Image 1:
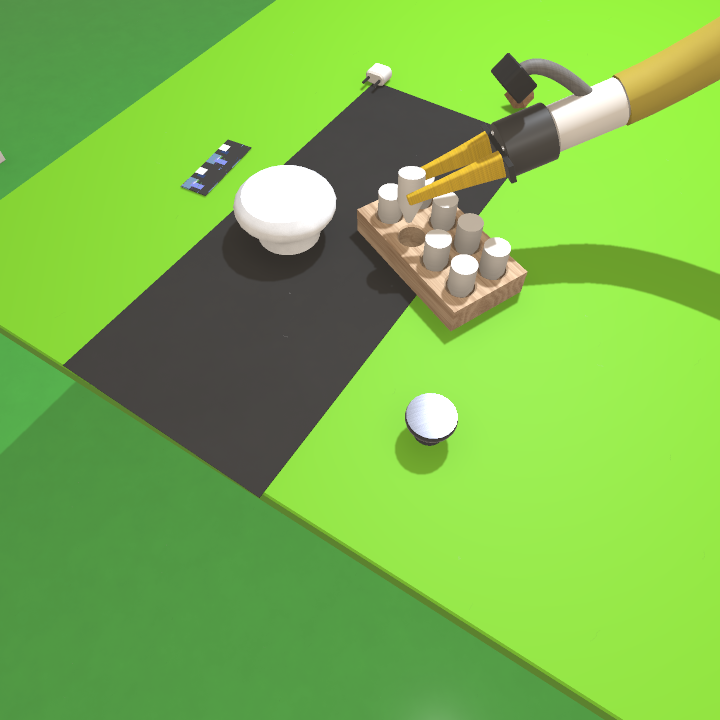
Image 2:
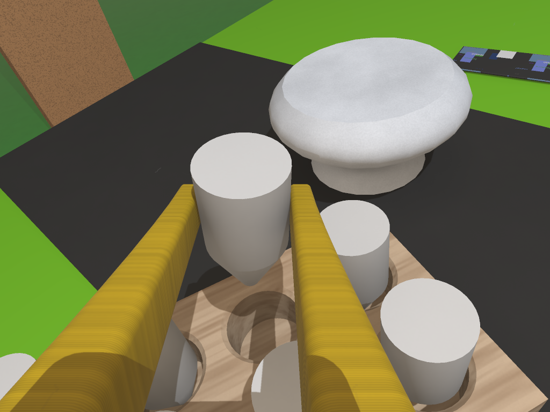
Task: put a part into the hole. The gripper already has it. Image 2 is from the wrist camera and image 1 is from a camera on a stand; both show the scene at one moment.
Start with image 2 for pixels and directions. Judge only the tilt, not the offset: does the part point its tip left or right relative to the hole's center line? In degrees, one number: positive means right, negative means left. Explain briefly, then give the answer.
Tip at [250, 278]
50 mm back along its center line: [242, 184]
If it were straight, that would be at [213, 183]
The difference has a component of 26.3 px right
At about 3.35 px/mm, that's 26.3 / 3.35 = 7.9 mm
Its top leans asin(7.9 / 50) = 9° that way, so its tip points left
Final answer: -9

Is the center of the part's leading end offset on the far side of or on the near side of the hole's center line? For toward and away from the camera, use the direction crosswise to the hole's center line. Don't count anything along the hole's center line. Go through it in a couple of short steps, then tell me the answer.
Image 2: tip at [250, 278], hole at [262, 321]
Image 1: tip at [408, 221], hole at [412, 235]
Let g be the gap along the axis, d the offset away from image 2's camera, and s the offset to the right in image 2
s ≈ 1.5 mm
In image 2 it looks 16.7 mm out along the axis: 0.52 g + 0.85 d - 0.01 s = 16.7
In image 1 it looks 15.6 mm out along the axis: 0.71 g - 0.41 d + 0.57 s = 15.6
Solving: g = 23.7 mm, d = 5.1 mm
Final answer: Far side

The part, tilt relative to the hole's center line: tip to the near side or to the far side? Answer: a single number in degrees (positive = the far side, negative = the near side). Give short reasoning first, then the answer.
Tip at [250, 278]
50 mm back along its center line: [242, 184]
If it were straight, that would be at [213, 183]
The difference has a component of 9.9 px to the near side
At about 2.12 px/mm, that's 9.9 / 2.12 = 4.7 mm
Its top leans asin(4.7 / 50) = 5° that way, so its tip points to the far side
Final answer: 5

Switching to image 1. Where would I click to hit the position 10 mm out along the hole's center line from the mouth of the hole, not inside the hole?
[412, 229]

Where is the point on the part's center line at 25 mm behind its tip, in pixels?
[410, 201]

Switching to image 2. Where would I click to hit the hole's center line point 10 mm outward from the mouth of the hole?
[257, 308]

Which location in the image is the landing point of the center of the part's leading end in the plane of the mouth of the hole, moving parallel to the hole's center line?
[262, 309]

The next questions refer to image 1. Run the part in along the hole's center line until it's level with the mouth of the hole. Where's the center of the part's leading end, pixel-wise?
[407, 236]

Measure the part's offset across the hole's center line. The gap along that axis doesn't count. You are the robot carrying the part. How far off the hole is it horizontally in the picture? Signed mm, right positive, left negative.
-5.1 mm

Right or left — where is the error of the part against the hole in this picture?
Left

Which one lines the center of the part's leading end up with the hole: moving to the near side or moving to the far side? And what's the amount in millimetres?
1.7 mm to the far side
